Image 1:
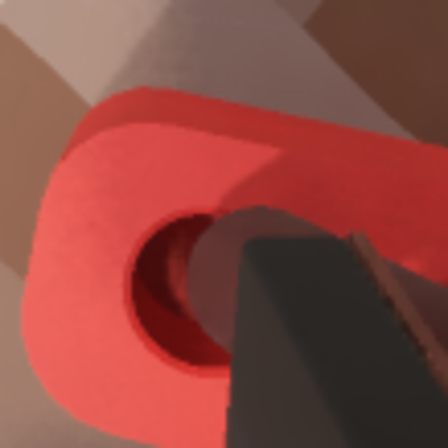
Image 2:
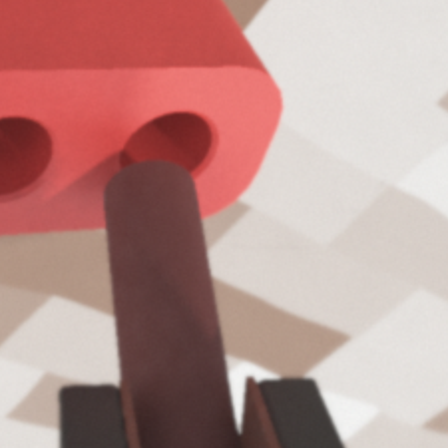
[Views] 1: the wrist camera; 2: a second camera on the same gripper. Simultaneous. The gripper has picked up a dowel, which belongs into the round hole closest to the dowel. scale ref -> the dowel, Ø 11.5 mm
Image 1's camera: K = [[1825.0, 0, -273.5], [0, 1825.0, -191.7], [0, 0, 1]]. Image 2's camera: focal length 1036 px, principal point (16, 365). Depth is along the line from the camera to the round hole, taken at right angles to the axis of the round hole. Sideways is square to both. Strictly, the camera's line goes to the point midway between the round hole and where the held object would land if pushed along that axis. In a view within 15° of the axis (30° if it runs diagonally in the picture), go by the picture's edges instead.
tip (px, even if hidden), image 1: (255, 278)
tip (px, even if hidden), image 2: (148, 187)
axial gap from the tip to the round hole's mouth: 3 mm
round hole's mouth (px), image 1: (208, 292)
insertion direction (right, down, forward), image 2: [-0.25, -0.77, 0.59]
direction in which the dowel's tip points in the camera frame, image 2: [-0.02, -0.80, 0.60]
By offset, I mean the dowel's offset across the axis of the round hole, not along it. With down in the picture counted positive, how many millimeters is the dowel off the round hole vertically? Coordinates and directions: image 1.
-2 mm
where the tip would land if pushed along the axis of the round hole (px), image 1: (253, 271)
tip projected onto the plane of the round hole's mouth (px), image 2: (140, 170)
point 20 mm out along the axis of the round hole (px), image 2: (226, 269)
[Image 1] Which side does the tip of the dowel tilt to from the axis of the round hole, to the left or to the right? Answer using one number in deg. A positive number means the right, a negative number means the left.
-13
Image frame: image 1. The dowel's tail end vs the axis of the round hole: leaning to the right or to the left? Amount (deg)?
right, 13°
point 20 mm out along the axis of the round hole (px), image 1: (215, 345)
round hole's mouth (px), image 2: (167, 154)
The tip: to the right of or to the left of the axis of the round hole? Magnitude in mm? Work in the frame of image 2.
left, 4 mm
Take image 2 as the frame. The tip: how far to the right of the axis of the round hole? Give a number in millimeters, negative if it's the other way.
-4
